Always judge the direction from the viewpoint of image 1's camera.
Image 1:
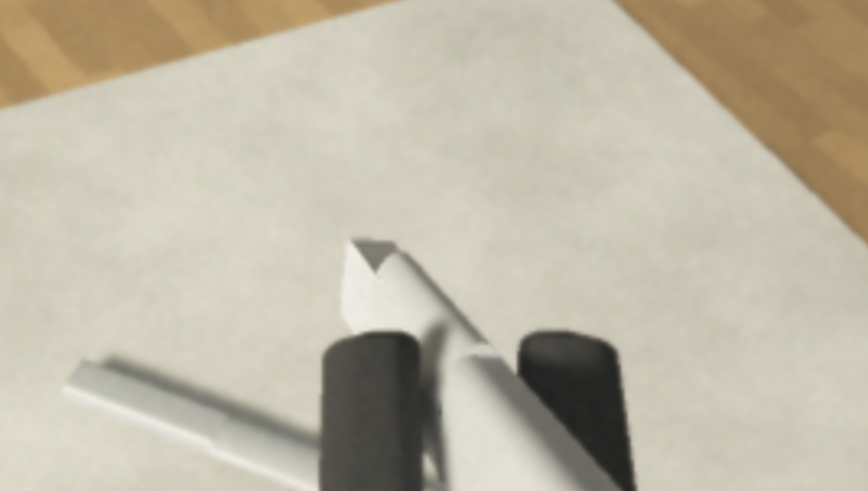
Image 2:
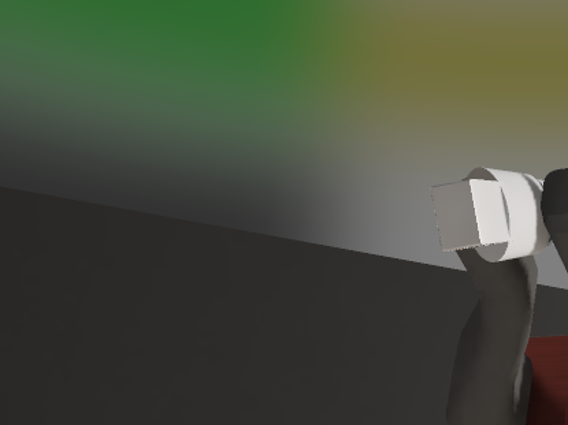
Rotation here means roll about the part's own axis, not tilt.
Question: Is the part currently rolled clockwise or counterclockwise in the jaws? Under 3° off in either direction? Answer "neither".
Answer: clockwise
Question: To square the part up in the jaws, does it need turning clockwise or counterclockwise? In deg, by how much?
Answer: counterclockwise, 6°
